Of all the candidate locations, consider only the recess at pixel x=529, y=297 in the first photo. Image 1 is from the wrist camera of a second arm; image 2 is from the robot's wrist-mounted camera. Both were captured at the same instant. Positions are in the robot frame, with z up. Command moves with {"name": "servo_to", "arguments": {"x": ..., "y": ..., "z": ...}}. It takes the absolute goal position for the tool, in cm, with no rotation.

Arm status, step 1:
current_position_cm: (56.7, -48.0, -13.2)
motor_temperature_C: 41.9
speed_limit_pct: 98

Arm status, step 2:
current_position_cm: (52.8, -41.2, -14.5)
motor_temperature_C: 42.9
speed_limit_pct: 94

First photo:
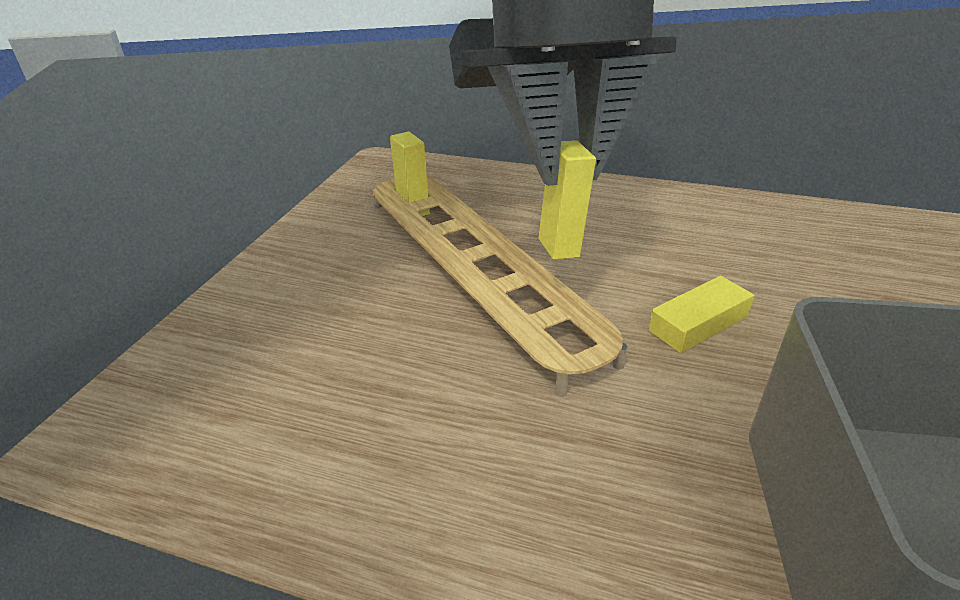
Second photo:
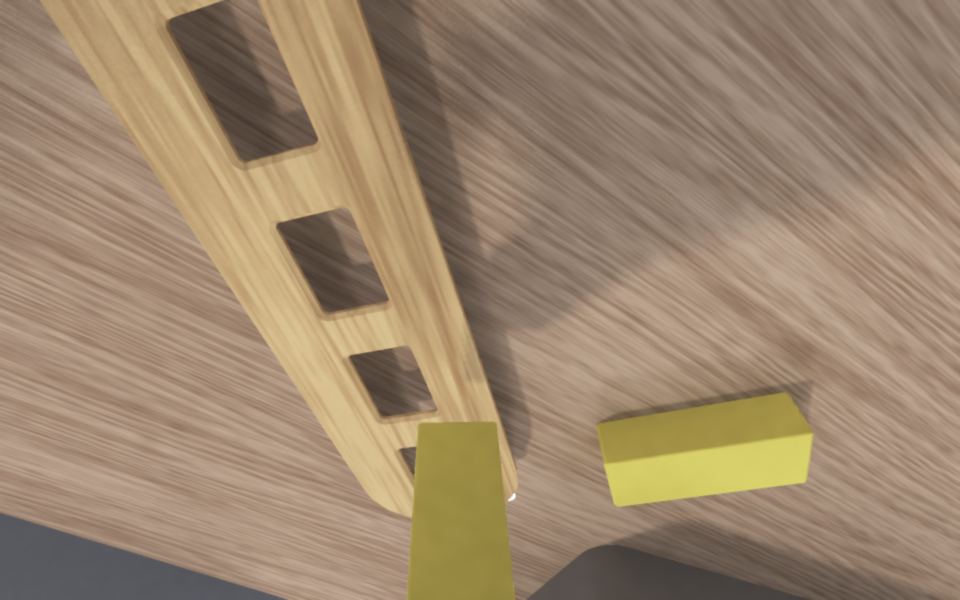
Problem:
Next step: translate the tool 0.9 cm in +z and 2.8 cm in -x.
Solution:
{"name": "servo_to", "arguments": {"x": 50.0, "y": -41.2, "z": -13.6}}
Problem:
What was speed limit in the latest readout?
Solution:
94%
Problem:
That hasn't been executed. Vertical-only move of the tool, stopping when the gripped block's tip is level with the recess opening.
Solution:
{"name": "servo_to", "arguments": {"x": 52.8, "y": -41.2, "z": -16.6}}
